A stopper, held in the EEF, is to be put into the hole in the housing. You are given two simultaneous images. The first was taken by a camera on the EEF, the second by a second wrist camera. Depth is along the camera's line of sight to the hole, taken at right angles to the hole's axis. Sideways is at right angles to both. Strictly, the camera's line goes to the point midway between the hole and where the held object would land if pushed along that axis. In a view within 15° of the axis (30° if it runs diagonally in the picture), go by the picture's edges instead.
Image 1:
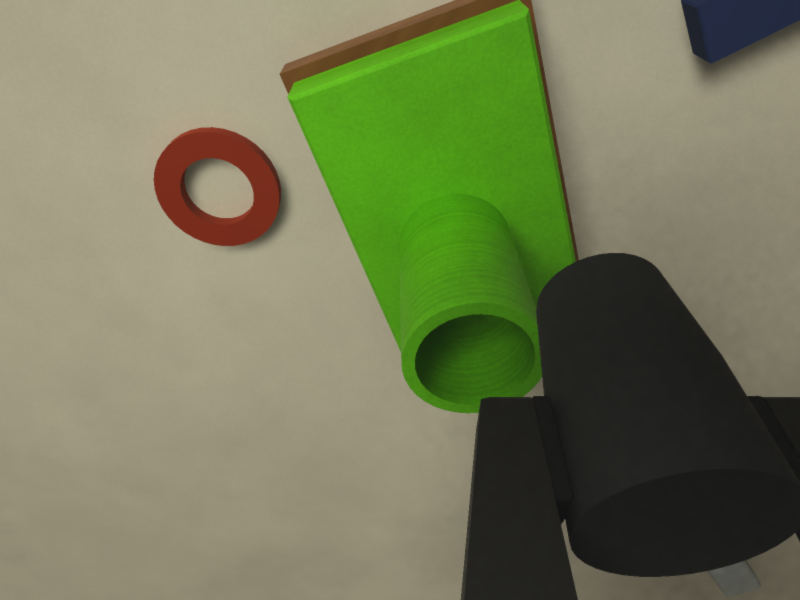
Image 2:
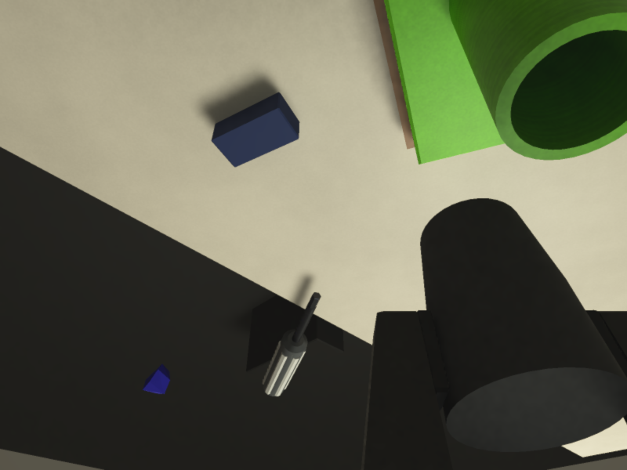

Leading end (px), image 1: (599, 302)
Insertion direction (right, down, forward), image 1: [-0.01, -0.59, 0.80]
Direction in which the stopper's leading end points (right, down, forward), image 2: [0.00, -0.68, 0.73]
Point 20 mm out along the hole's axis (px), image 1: (487, 437)
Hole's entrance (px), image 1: (474, 362)

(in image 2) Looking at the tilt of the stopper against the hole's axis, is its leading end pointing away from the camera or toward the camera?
Away

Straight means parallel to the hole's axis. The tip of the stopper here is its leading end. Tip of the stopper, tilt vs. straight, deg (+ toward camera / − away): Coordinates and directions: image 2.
-5°
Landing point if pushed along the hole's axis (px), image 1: (578, 259)

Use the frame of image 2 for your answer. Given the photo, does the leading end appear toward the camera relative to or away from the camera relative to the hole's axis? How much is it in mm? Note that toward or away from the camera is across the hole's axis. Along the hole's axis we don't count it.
10.7 mm away

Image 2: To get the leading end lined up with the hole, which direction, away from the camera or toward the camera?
Toward
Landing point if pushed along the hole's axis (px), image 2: (457, 192)

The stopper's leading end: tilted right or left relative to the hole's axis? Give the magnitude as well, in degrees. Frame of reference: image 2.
4° left

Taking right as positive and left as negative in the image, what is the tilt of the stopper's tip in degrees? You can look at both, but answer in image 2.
-4°
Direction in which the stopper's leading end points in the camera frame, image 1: [0.00, -0.68, 0.73]
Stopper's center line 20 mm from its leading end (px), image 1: (636, 401)
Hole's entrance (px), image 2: (581, 96)
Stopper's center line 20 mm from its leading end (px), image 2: (498, 314)
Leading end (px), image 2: (469, 237)

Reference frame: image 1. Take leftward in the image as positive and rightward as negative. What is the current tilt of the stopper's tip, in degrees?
-3°

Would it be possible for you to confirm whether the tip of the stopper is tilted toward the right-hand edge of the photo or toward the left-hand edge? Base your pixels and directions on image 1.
It is tilted toward the right-hand edge.
